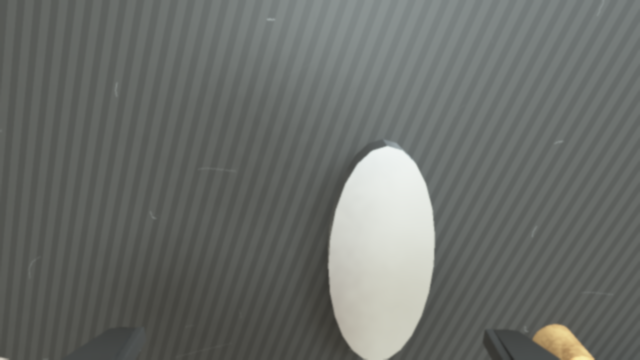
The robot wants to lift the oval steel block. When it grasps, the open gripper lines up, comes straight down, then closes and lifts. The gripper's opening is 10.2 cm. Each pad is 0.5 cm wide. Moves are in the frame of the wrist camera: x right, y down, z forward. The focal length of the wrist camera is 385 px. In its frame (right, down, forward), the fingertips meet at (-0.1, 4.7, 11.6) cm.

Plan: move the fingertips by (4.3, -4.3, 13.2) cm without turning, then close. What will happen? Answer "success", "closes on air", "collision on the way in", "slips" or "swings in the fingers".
swings in the fingers

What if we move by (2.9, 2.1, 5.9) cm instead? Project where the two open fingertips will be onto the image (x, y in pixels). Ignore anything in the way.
(267, 327) and (491, 329)

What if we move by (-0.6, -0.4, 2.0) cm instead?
(153, 299) and (441, 301)

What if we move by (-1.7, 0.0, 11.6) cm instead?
(204, 256) and (373, 257)
